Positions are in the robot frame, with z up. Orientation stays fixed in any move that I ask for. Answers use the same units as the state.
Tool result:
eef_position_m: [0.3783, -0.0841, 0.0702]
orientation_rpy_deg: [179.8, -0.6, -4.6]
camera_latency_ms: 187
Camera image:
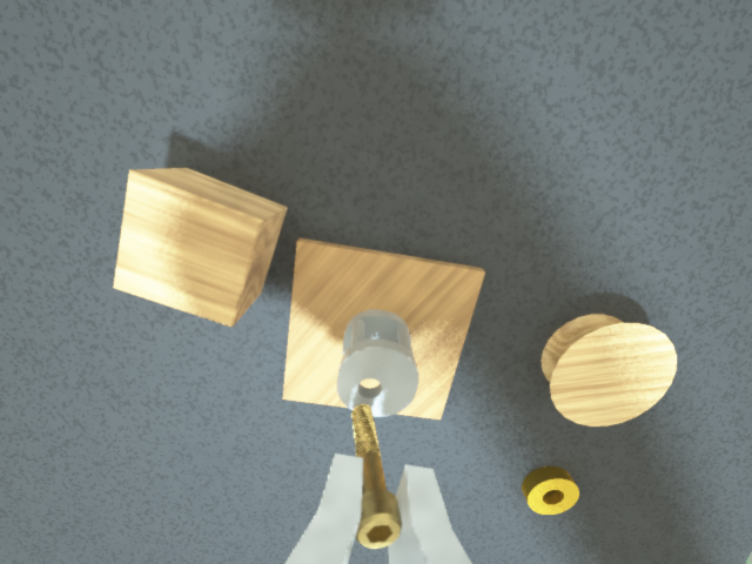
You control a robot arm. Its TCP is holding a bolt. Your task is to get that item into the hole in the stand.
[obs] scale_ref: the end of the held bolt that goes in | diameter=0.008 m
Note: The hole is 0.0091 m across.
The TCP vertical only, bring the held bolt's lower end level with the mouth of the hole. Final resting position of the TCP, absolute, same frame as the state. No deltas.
[0.3783, -0.0841, 0.0684]
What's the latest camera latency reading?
187 ms
